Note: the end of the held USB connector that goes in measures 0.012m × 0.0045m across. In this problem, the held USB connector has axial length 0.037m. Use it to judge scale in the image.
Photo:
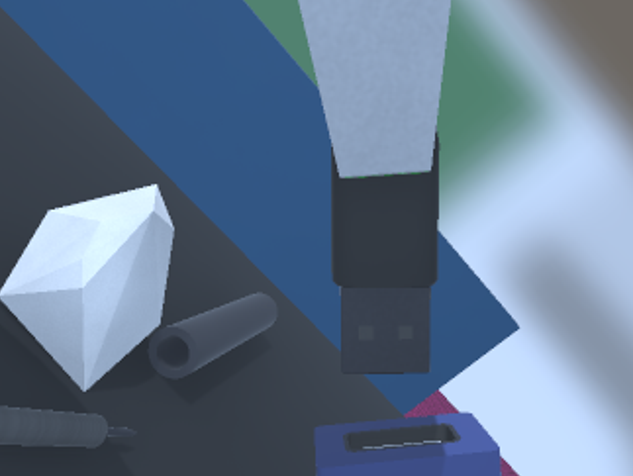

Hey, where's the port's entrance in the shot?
(400, 437)
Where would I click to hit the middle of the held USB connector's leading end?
(384, 369)
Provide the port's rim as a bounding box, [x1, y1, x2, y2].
[347, 425, 457, 450]
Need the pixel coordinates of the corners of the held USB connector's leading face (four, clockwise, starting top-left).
(340, 365), (425, 364), (430, 373), (341, 374)
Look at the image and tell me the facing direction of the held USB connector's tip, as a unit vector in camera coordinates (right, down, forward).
[0.00, 0.99, 0.12]
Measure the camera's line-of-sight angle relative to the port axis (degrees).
69°
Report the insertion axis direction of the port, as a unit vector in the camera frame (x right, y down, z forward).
[0.07, 0.99, 0.09]
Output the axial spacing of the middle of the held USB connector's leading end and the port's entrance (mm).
6 mm
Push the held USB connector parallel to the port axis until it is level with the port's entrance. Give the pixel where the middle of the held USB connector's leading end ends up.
(387, 410)
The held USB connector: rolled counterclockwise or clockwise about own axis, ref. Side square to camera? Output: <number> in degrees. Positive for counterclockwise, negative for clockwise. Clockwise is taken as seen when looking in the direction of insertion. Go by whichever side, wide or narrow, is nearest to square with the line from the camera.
5
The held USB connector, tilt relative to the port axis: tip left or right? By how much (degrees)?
Left, 4°
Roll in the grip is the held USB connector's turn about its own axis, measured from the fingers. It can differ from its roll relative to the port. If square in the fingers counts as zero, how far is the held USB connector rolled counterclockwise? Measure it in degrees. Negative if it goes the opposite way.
4
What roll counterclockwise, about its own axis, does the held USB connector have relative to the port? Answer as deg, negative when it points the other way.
-3
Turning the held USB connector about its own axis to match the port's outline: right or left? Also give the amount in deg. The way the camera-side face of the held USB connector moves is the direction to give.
Right, 3°
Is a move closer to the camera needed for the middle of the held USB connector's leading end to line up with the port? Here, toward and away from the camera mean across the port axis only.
Yes
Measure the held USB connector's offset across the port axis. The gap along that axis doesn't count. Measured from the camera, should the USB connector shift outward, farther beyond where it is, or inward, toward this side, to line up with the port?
Inward
